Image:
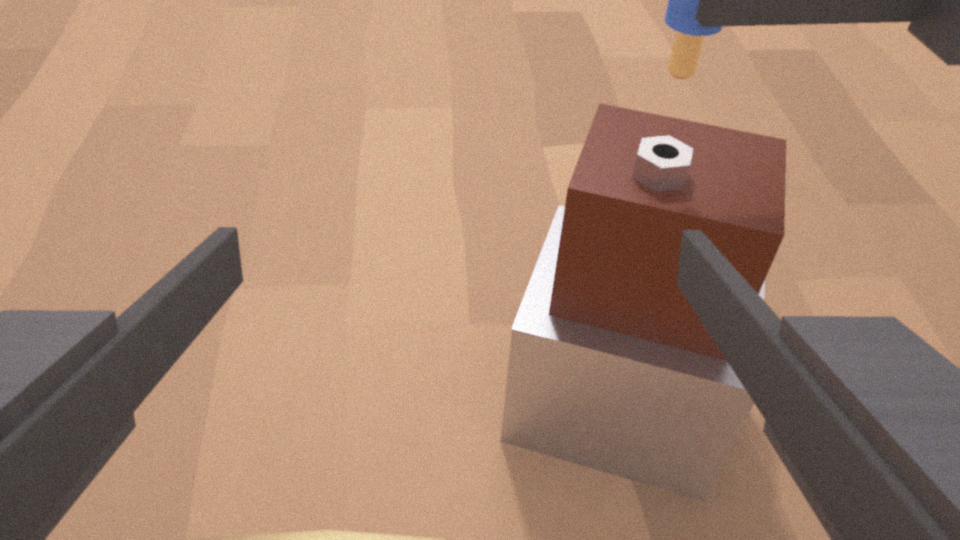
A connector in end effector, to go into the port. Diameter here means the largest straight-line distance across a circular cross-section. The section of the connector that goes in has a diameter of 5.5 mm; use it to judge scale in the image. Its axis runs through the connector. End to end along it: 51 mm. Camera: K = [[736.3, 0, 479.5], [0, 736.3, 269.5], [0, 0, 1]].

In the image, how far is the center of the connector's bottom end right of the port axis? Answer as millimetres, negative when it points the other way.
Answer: -1.0
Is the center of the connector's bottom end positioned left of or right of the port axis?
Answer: Left
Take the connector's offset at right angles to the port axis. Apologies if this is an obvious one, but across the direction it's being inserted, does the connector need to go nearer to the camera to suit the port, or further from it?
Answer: nearer
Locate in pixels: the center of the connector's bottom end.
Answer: (680, 74)
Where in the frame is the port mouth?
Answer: (665, 151)
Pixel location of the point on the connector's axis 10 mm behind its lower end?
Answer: (691, 27)
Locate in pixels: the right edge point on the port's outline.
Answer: (679, 154)
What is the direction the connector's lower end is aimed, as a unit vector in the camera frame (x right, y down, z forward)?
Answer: [-0.04, 0.72, 0.70]
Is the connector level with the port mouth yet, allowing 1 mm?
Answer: No
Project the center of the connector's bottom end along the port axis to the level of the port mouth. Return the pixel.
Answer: (662, 144)
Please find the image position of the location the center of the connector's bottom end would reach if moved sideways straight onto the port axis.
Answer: (683, 80)
